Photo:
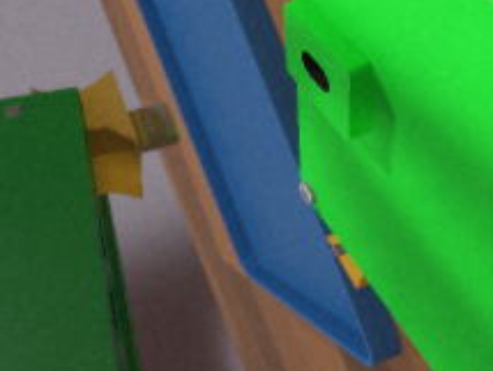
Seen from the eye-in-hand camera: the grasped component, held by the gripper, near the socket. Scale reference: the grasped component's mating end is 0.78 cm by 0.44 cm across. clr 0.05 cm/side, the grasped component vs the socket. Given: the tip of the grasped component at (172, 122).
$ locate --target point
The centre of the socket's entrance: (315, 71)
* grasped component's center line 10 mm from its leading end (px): (114, 136)
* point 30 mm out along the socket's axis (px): (152, 136)
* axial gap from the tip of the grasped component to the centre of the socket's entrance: 26.2 mm
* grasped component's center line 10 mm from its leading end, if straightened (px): (116, 144)
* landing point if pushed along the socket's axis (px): (315, 65)

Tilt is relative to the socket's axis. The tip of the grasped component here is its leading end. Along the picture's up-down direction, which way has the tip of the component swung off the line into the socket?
Downward

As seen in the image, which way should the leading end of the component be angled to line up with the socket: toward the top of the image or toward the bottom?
top

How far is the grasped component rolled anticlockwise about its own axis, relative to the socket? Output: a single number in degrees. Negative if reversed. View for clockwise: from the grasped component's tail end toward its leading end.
-9

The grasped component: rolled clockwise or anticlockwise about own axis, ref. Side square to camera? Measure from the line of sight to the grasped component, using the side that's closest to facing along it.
anticlockwise
